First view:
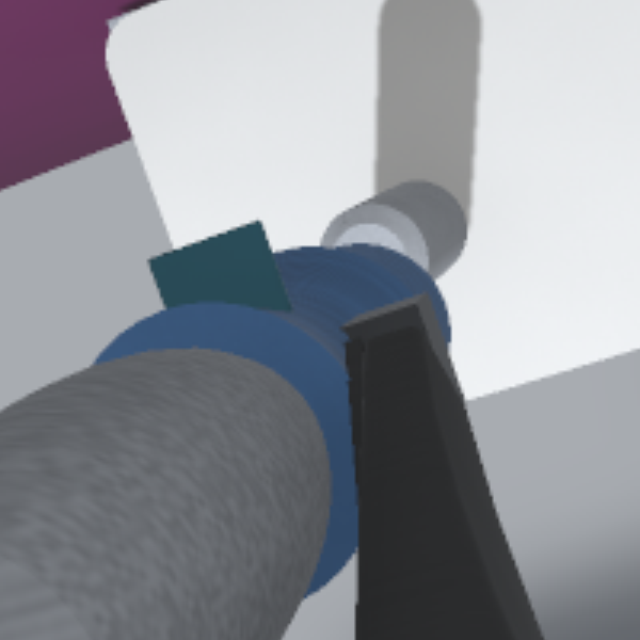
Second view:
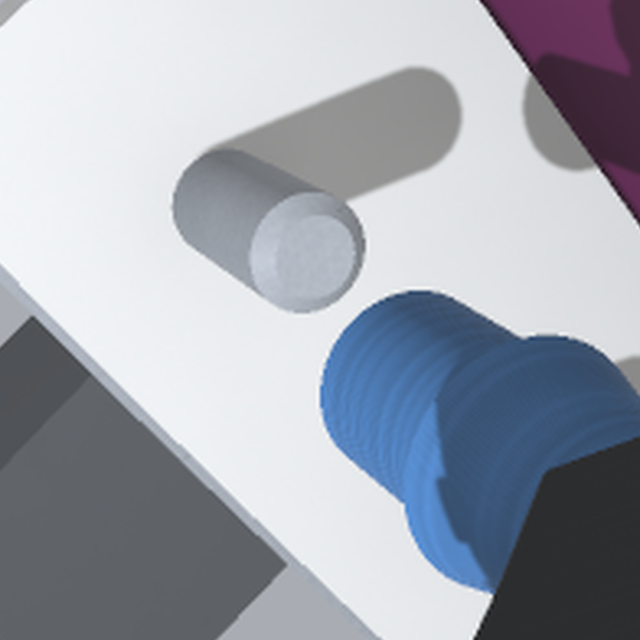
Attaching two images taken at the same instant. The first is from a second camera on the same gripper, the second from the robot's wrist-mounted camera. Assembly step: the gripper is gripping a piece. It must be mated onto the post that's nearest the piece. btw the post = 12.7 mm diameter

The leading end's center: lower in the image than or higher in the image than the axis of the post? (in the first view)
lower
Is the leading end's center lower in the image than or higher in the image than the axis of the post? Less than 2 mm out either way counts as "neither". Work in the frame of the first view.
lower
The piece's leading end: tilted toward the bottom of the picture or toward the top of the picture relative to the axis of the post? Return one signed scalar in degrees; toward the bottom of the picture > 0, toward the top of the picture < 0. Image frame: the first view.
1
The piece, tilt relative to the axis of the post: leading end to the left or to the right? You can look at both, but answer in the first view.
left
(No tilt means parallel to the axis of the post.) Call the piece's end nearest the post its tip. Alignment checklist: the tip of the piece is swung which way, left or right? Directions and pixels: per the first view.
left
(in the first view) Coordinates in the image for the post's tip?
x=369, y=262
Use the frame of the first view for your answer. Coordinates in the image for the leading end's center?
x=363, y=331
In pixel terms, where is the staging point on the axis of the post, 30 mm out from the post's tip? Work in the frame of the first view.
x=298, y=308
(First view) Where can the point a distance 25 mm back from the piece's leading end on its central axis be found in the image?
x=306, y=383
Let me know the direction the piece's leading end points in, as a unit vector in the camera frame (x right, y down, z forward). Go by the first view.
[0.28, -0.22, 0.93]
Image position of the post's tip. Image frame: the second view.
x=315, y=257
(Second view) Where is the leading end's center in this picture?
x=406, y=381
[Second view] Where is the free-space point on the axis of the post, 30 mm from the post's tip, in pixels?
x=446, y=335
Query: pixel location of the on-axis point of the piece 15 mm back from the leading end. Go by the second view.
x=487, y=438
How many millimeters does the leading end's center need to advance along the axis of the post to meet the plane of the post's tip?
24.4 mm
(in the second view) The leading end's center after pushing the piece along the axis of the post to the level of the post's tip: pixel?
x=305, y=312
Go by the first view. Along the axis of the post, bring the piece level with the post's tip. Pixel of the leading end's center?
x=412, y=290
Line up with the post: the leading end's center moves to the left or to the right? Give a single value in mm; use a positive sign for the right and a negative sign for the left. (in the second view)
1.6
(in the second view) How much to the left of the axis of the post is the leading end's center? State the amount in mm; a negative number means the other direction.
1.6
